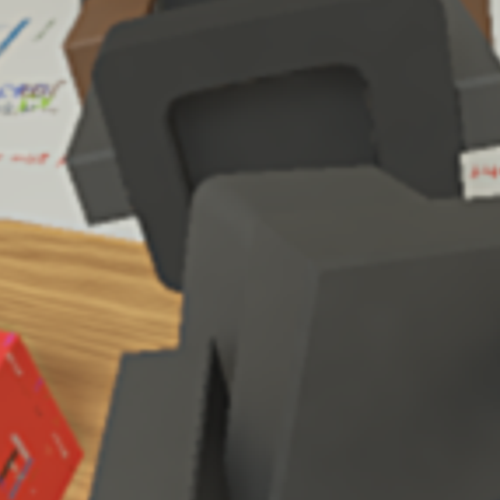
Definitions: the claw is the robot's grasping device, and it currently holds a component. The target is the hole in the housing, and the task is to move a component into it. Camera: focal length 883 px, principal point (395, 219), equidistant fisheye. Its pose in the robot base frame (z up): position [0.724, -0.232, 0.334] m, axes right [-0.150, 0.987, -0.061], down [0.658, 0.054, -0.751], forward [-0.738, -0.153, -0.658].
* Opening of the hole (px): (280, 169)
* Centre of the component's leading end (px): (282, 272)
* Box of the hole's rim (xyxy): [161, 62, 389, 266]
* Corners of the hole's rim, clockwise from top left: (161, 102), (362, 62), (389, 231), (209, 266)
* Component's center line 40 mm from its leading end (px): (433, 403)
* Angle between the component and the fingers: 32.5 degrees
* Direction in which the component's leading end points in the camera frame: [-0.60, -0.40, 0.70]
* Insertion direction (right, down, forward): [-0.15, -0.53, 0.83]
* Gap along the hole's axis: 35.2 mm
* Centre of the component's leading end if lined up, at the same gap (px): (289, 273)
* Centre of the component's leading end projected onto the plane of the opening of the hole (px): (274, 168)

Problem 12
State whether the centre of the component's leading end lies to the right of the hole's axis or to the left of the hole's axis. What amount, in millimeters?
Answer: Left, 1.3 mm

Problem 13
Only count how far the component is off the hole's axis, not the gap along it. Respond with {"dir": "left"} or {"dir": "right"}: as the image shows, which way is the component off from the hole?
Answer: {"dir": "left"}

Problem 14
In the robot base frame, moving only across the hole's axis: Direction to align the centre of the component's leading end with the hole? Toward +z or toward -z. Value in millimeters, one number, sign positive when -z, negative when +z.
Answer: 0.5

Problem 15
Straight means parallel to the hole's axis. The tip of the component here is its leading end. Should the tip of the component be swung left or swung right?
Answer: It should be swung right.

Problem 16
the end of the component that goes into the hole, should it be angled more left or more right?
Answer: right

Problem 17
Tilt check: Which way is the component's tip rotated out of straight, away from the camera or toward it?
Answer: The tip is rotated 2.7° away from the camera.

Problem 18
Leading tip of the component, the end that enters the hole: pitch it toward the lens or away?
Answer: Toward the lens

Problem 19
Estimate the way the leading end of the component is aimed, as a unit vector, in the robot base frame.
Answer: [-0.69, -0.72, -0.12]

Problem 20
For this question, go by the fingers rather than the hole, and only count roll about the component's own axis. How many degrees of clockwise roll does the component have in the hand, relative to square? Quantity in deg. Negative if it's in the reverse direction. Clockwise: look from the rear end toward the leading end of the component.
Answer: 19.9

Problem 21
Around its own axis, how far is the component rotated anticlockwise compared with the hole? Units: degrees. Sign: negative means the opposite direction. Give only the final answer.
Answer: -22.5

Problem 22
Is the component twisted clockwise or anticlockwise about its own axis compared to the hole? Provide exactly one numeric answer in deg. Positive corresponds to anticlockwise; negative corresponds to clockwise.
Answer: -22.5

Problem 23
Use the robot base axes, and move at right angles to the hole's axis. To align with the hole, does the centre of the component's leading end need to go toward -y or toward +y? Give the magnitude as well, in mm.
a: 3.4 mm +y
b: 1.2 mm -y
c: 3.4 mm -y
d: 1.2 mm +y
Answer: d

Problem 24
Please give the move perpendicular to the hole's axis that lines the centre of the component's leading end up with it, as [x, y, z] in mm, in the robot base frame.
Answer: [-0.3, 1.2, -0.5]
